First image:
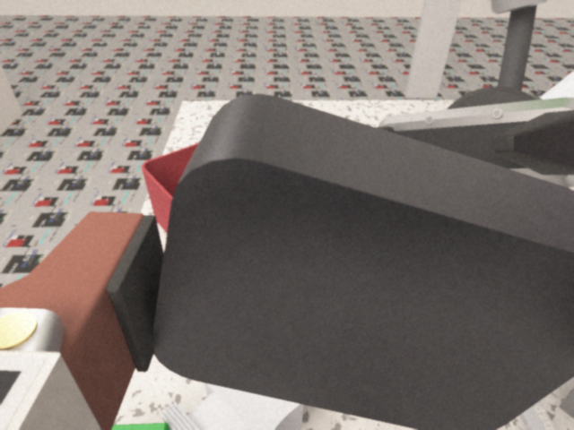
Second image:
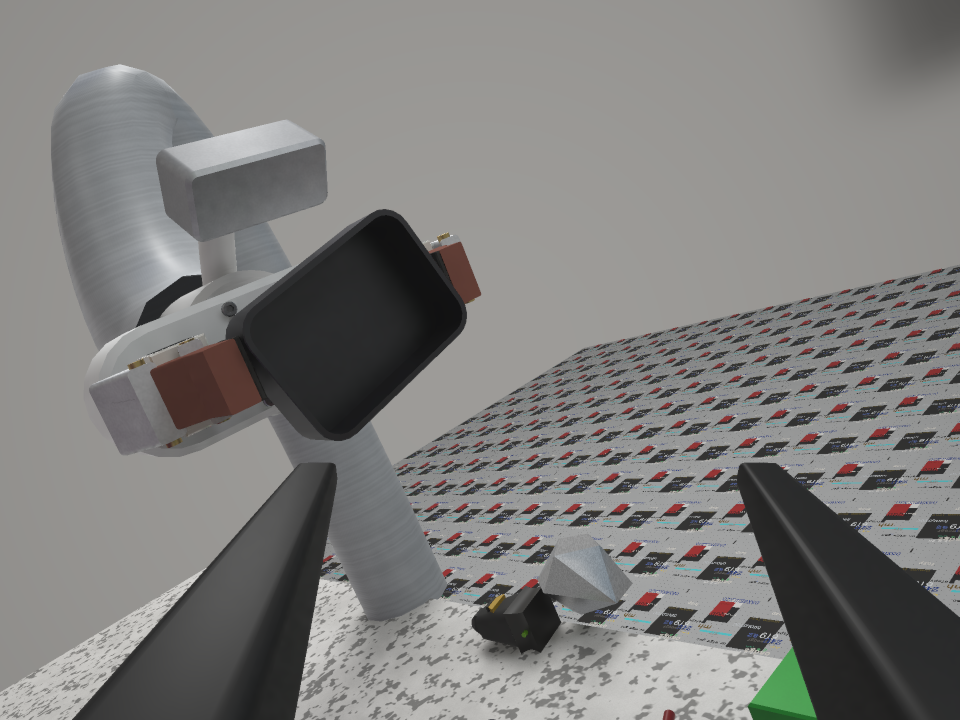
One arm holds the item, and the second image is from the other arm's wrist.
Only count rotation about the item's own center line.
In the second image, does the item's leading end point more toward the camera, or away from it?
Toward
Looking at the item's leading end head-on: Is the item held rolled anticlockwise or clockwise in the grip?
Anticlockwise
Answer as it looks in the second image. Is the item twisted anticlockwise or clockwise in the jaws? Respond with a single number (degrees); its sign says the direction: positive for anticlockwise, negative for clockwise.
16
